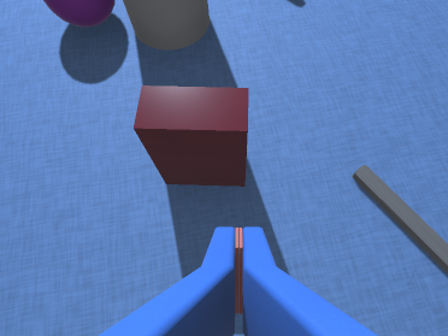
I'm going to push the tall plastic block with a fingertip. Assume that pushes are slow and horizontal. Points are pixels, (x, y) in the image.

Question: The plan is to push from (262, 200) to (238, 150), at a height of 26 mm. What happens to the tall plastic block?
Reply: It slides, and turns counterclockwise by about 35° (seen from above).
